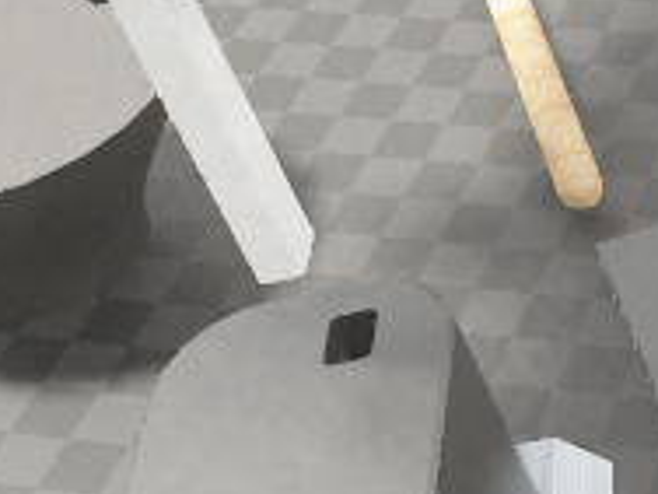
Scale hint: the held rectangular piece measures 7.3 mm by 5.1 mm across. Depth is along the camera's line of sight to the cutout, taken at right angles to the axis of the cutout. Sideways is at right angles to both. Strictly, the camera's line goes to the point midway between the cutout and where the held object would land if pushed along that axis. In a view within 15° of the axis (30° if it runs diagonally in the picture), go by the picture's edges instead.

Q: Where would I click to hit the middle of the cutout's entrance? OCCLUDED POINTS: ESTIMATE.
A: (350, 336)
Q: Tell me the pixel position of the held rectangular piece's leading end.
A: (286, 257)
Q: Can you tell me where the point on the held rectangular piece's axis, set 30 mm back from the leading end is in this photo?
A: (164, 23)
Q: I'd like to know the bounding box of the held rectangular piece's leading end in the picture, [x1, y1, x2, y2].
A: [257, 230, 315, 285]
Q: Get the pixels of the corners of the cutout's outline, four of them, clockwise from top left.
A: (330, 317), (378, 306), (370, 356), (321, 366)
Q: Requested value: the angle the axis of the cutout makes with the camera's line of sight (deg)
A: 52°
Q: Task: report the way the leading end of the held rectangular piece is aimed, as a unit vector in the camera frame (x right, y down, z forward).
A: [0.22, 0.76, 0.61]
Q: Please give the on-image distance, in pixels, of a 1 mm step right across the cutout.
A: 9.6
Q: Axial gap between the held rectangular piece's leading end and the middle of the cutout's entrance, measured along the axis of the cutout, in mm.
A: 12.0 mm
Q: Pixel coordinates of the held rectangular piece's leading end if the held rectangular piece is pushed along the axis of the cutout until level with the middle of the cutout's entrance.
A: (330, 338)
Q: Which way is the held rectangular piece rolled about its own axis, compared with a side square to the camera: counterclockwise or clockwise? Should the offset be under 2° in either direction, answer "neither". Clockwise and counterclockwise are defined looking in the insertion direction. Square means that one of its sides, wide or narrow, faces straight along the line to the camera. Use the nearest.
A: Clockwise
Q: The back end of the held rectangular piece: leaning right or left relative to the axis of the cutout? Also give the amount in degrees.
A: Right, 1°
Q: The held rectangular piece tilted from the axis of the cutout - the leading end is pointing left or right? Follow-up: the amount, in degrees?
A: Left, 1°
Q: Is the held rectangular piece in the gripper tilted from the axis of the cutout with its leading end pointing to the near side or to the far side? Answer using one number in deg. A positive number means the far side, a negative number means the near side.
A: -1
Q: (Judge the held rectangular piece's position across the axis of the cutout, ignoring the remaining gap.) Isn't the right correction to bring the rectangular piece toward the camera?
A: Yes
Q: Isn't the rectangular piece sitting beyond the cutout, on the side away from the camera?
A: Yes
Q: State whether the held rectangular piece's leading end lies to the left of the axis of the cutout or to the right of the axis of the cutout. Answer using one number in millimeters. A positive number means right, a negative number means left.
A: -1.9
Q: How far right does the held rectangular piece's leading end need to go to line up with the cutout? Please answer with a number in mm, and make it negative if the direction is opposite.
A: 1.9
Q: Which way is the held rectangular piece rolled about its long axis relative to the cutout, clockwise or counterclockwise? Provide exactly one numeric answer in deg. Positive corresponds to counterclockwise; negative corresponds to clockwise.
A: 0
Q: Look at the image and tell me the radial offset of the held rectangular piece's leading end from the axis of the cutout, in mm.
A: 2.3 mm
